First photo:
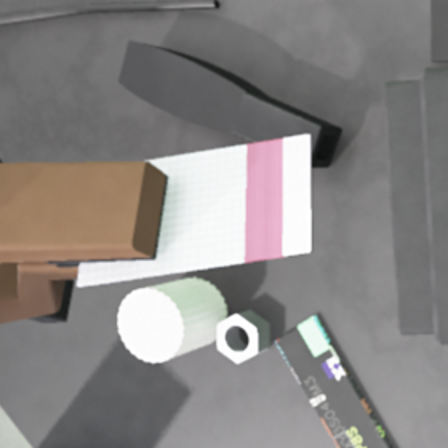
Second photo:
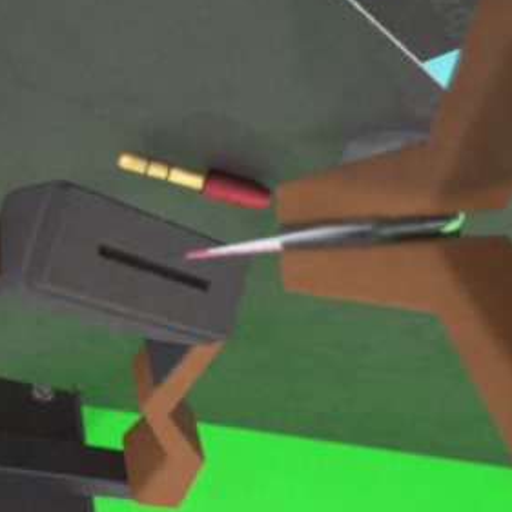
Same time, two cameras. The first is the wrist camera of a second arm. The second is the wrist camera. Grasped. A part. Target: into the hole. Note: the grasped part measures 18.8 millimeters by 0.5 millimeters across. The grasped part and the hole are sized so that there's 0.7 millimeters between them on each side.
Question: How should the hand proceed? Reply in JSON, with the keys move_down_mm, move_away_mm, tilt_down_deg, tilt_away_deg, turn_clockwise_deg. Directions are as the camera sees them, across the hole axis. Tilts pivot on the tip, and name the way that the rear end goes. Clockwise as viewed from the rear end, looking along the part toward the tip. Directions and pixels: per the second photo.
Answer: {"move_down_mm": 2.0, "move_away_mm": -4.1, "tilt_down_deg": 3, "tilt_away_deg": 5, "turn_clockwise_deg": 22}
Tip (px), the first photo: x=310, y=192
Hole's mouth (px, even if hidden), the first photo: x=404, y=209
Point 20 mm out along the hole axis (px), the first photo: x=265, y=215
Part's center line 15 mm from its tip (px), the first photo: x=213, y=206
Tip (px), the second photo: x=233, y=252
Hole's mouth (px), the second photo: x=158, y=268
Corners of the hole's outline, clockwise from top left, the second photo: x=102, y=242, x=212, y=280, x=209, y=291, x=98, y=254
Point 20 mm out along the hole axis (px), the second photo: x=232, y=266
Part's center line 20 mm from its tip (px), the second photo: x=312, y=239
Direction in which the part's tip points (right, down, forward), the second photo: [-0.61, 0.07, 0.79]
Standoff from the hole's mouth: 14.5 mm
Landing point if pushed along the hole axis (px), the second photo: x=181, y=255
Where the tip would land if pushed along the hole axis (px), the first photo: x=407, y=187
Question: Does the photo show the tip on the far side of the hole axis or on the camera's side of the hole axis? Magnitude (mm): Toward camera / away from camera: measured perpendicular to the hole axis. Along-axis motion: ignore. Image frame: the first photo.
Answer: 3.3 mm to the far side
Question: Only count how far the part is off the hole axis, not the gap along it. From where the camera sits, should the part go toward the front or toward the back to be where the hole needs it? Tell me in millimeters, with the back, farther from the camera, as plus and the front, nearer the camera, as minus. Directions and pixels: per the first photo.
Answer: -3.3 mm
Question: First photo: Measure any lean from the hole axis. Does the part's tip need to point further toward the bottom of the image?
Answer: Yes
